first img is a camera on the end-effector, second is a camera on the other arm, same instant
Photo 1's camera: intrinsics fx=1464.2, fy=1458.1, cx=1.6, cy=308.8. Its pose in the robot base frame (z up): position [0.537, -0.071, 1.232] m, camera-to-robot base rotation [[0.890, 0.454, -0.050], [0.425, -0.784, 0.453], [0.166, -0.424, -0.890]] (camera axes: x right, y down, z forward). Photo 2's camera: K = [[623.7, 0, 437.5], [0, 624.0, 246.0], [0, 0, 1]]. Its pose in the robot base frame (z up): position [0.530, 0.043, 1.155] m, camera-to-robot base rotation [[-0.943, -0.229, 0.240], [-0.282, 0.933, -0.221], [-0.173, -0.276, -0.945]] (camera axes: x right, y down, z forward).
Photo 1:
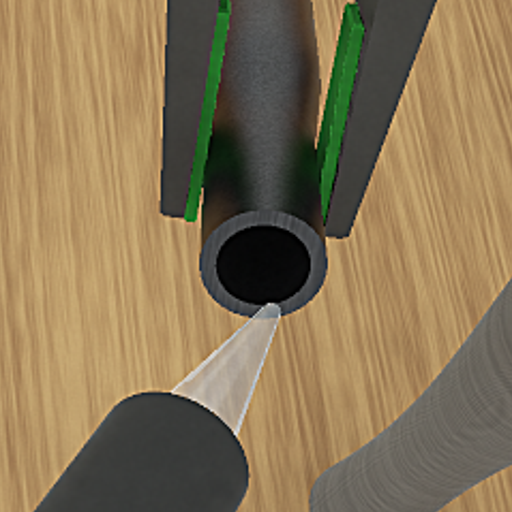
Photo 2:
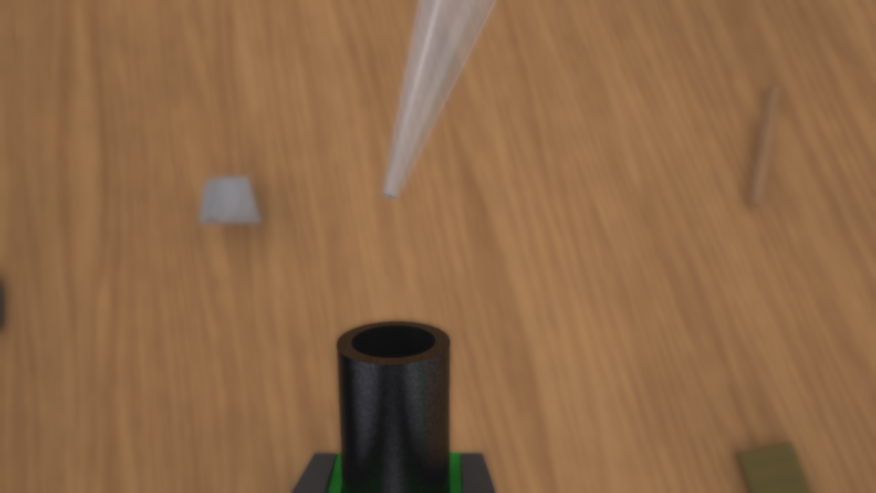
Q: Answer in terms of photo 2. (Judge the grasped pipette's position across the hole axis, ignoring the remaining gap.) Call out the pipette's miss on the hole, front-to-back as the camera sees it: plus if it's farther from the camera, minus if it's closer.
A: -7 mm
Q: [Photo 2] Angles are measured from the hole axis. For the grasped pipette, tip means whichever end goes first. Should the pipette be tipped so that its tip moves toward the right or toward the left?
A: Its tip should move toward the right.
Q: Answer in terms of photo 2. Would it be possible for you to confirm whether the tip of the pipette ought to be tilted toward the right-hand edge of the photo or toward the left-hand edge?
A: It ought to be tilted toward the right-hand edge.
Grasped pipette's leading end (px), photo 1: (272, 310)
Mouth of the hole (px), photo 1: (263, 265)
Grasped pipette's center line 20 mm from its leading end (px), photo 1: (214, 397)
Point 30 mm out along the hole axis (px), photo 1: (266, 394)
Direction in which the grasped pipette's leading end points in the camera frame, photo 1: [0.46, -0.47, 0.75]
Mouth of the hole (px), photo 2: (393, 340)
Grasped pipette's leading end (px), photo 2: (390, 196)
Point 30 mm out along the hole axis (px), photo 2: (389, 137)
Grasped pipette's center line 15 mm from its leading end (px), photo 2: (428, 83)
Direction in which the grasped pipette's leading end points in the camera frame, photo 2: [-0.33, 0.92, 0.21]
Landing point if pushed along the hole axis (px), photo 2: (393, 361)
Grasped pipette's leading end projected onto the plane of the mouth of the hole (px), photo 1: (269, 218)
